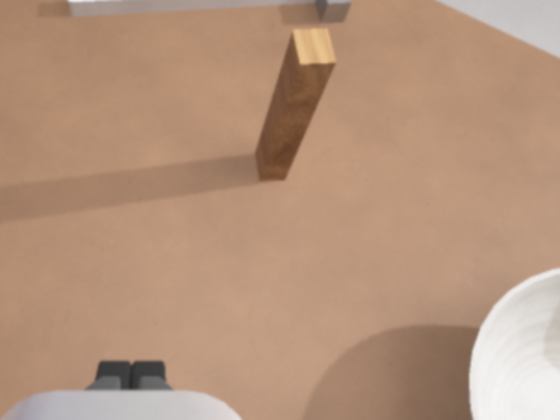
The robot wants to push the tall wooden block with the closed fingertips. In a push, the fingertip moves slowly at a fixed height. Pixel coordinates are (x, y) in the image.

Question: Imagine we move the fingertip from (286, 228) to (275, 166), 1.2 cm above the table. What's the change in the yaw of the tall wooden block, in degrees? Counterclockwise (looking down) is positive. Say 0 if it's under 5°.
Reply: 0

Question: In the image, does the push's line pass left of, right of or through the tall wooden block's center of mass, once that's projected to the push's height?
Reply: Through it

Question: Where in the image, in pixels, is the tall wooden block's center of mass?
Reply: (288, 115)

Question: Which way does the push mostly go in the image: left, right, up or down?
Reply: up
